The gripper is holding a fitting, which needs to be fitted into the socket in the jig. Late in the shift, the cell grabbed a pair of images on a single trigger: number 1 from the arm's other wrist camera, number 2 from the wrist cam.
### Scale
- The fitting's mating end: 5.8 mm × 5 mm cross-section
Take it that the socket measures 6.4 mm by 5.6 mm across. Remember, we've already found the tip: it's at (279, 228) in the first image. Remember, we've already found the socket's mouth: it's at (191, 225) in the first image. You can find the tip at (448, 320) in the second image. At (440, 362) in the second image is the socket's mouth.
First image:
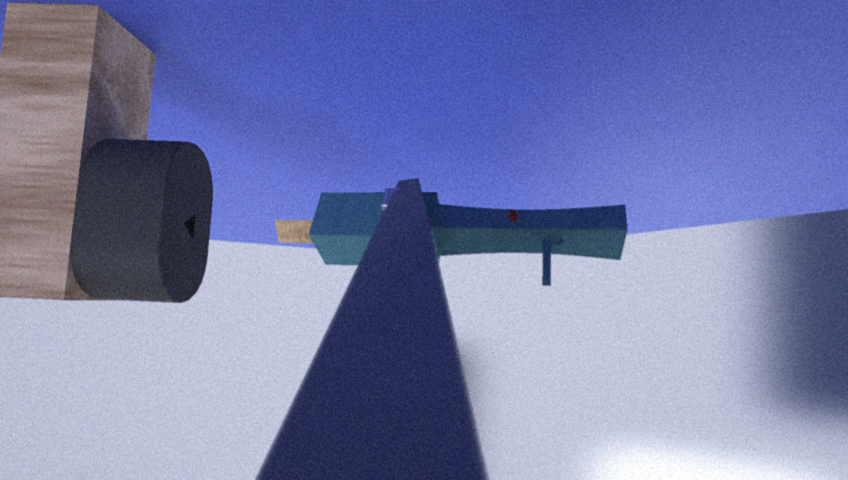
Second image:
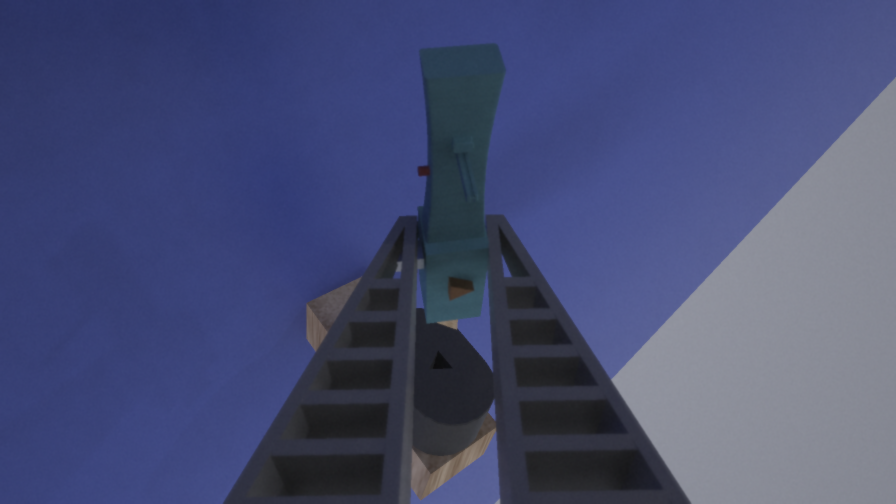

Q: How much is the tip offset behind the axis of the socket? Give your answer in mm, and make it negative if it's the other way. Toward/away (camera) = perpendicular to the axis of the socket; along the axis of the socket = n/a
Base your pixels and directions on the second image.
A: -1.4
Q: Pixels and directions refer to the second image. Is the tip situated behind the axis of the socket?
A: no
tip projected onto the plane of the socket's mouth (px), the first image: (187, 224)
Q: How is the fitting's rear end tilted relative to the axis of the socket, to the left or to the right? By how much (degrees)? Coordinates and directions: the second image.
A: left, 6°
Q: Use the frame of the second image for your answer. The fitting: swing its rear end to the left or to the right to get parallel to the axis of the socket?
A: right
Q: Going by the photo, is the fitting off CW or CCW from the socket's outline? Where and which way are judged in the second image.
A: It's off 28° CW.
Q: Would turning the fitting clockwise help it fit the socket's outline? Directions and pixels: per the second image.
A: No.
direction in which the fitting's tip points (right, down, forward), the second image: [-0.04, 0.57, 0.82]
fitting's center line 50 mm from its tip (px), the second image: (455, 180)
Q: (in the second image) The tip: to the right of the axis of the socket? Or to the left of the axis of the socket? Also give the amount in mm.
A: left, 1.1 mm
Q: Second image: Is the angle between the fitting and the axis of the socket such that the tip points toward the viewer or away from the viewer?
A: away
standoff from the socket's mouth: 21.4 mm
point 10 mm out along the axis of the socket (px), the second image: (446, 342)
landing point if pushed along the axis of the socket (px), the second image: (434, 365)
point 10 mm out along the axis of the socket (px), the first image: (233, 227)
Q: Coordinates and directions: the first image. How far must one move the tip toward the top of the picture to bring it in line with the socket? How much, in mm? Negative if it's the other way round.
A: -0.2
